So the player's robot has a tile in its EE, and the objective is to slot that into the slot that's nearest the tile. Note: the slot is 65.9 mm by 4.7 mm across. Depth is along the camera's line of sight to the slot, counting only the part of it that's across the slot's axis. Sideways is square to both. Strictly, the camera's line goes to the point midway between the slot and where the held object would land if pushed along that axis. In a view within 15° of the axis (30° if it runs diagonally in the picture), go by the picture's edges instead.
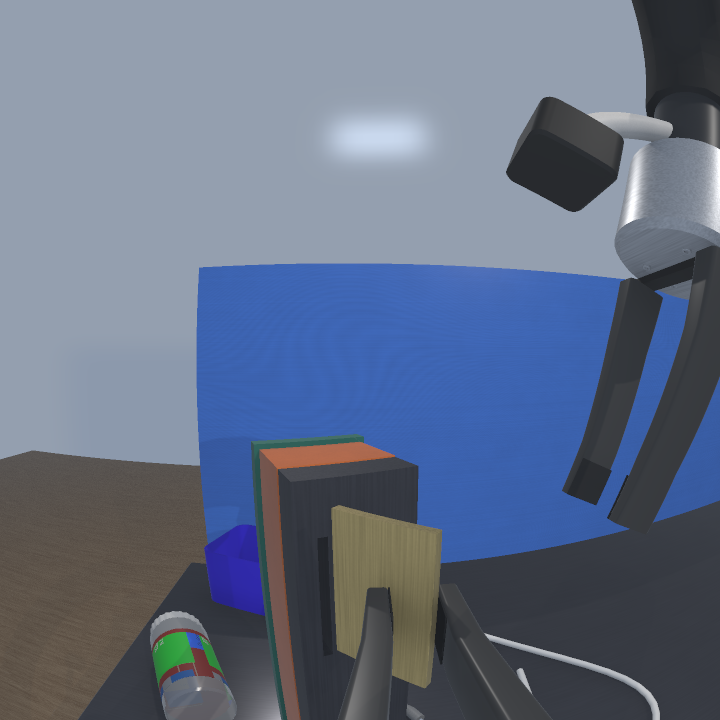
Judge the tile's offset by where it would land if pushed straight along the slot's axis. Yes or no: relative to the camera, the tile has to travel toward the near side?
No
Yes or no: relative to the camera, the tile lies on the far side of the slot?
No
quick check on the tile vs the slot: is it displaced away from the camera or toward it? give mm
toward the camera, 19.9 mm
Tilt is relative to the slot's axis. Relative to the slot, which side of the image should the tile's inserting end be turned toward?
Right
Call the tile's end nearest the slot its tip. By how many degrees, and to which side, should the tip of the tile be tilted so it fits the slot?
24° to the right
